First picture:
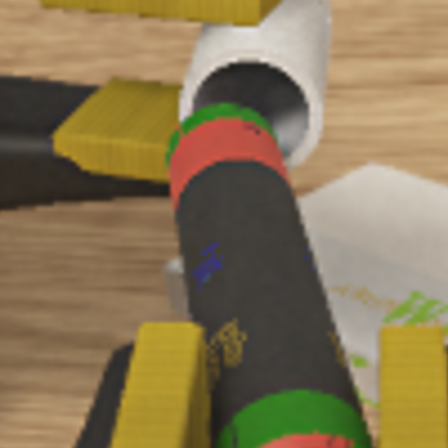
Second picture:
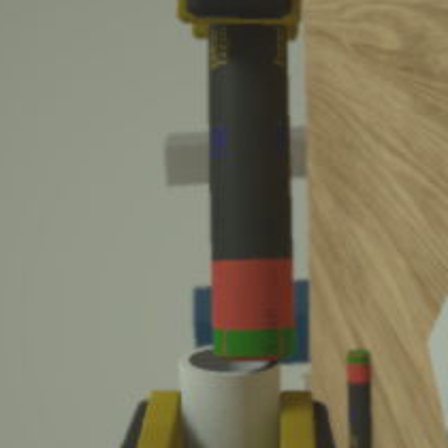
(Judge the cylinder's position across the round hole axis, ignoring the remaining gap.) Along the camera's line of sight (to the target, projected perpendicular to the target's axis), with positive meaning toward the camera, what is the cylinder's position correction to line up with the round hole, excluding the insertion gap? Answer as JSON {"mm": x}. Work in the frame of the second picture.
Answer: {"mm": -3.3}
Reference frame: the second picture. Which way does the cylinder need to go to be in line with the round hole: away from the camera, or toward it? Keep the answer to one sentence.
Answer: It needs to go away from the camera.
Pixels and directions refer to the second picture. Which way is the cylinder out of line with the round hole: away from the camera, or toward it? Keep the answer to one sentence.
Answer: It is out of line toward the camera.
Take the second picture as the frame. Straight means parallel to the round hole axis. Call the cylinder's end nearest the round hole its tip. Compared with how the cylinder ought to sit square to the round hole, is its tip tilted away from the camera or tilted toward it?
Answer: Toward it
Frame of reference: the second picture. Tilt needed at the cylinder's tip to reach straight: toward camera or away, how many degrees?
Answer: Away, 11°
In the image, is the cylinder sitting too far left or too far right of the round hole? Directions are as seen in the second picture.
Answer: Right
